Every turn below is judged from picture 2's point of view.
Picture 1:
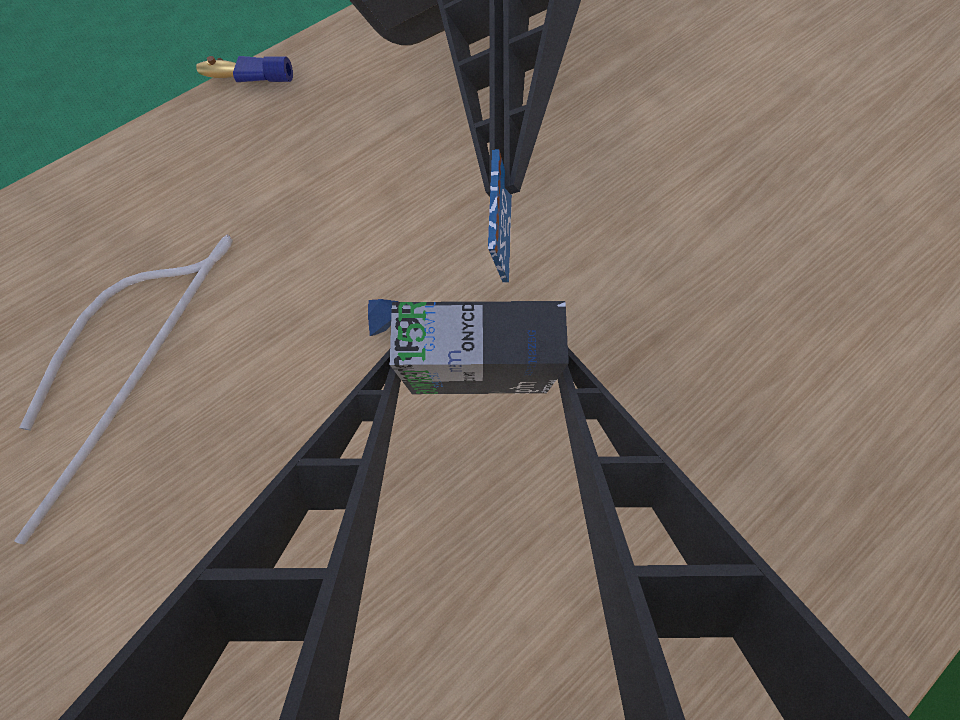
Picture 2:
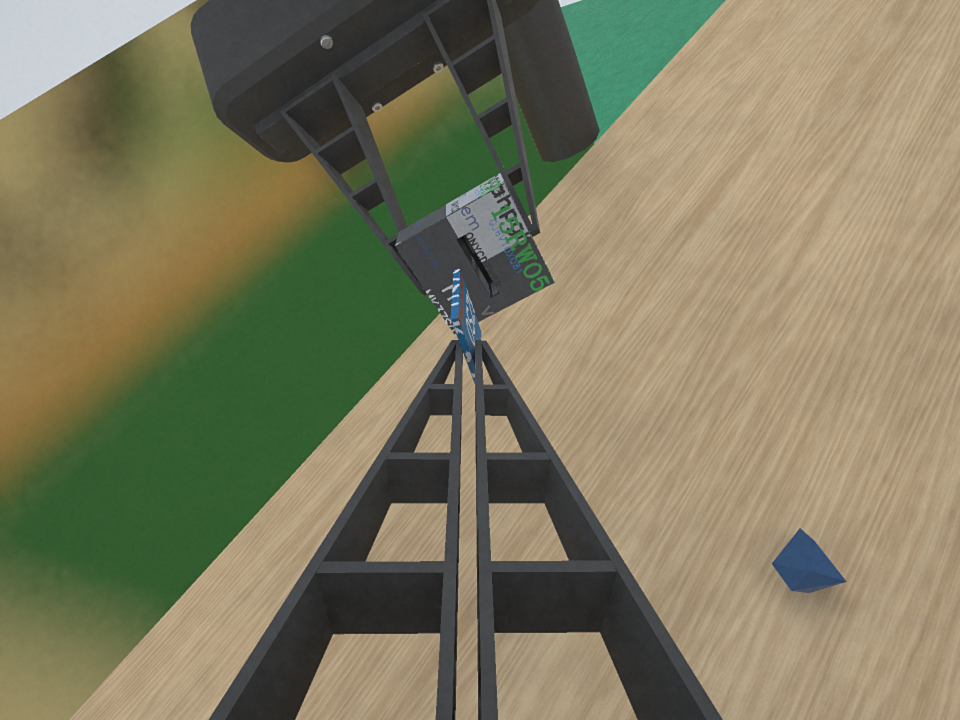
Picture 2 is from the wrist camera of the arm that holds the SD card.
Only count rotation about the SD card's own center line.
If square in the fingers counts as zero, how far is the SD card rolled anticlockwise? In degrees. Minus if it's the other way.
17
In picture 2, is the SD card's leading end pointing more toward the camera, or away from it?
Away
